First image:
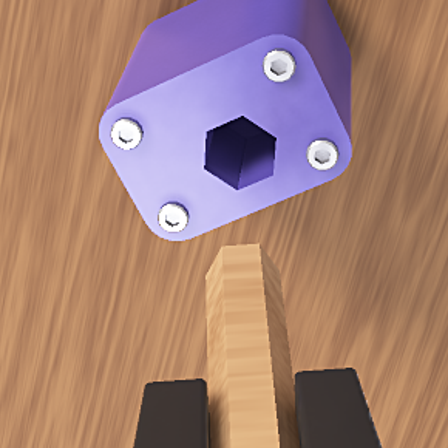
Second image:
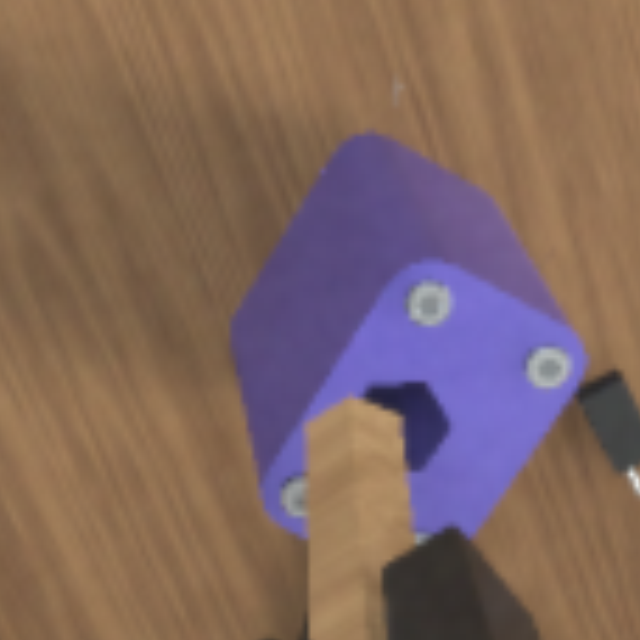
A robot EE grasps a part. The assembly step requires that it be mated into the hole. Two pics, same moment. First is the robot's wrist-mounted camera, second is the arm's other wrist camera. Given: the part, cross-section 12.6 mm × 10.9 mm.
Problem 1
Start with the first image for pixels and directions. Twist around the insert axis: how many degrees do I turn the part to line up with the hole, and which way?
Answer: 23°, counterclockwise
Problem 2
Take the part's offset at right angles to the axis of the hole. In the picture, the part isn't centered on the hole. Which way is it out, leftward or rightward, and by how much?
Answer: Rightward, 4.1 mm
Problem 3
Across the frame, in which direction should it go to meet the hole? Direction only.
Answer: left
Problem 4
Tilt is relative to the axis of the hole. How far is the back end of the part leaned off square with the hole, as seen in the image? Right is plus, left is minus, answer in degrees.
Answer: 6°
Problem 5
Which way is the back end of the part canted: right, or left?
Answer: It's canted right.
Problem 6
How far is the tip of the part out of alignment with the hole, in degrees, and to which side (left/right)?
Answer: 6 degrees, left
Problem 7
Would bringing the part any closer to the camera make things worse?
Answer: No
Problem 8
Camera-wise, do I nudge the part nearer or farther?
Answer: nearer
